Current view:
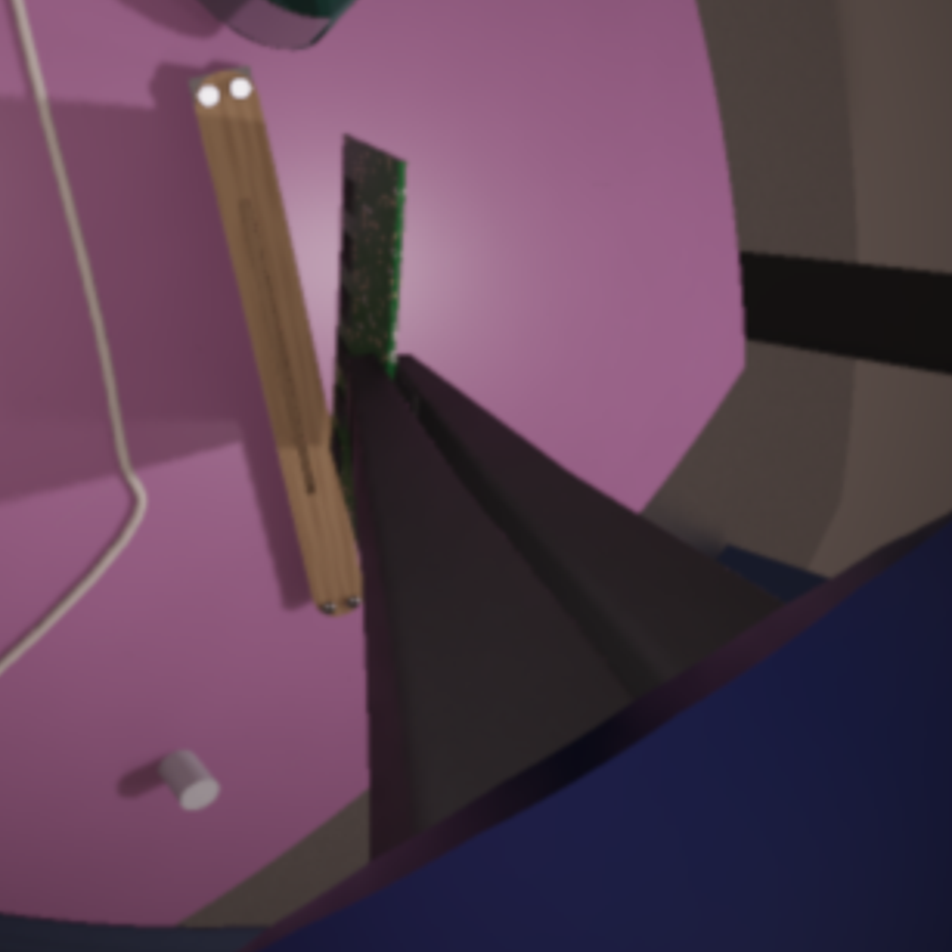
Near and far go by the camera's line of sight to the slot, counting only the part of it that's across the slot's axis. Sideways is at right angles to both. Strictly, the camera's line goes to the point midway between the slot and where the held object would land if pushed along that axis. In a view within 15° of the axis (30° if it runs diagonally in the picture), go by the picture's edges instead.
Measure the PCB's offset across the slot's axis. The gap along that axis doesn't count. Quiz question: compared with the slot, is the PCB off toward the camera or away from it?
Toward it
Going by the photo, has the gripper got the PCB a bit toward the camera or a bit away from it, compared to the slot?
A bit toward the camera, 9.6 mm.
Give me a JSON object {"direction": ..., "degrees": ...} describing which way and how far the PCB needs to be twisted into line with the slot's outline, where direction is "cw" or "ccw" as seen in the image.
{"direction": "ccw", "degrees": 13}
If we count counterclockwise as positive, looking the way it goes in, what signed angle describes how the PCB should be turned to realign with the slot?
13°
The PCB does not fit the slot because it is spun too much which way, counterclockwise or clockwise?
clockwise
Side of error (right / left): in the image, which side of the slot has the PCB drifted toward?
Right
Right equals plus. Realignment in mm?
-21.5 mm
